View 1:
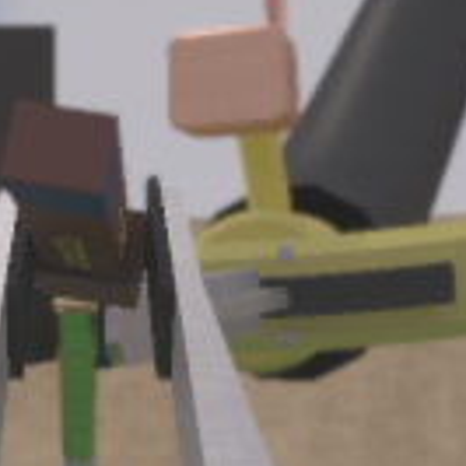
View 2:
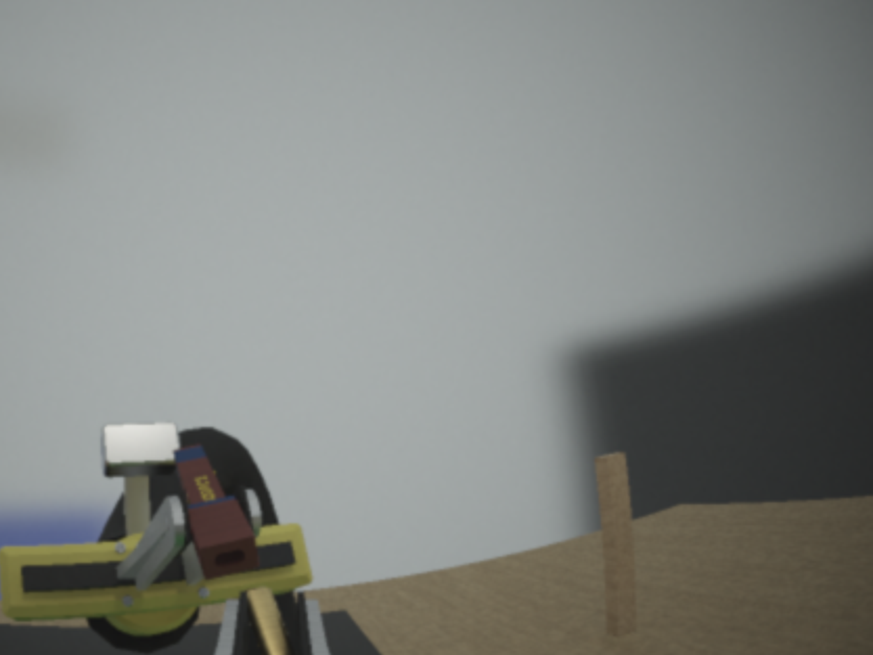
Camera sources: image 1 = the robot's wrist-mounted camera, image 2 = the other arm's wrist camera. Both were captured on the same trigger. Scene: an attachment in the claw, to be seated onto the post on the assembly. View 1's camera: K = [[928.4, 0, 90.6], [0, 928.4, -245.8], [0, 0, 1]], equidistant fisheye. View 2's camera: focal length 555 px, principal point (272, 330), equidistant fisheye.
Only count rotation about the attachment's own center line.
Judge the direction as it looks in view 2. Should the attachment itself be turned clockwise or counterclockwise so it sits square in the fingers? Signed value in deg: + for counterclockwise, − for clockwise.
-10.5
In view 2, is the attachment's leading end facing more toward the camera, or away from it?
toward
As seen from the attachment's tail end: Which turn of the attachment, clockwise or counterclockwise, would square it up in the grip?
counterclockwise
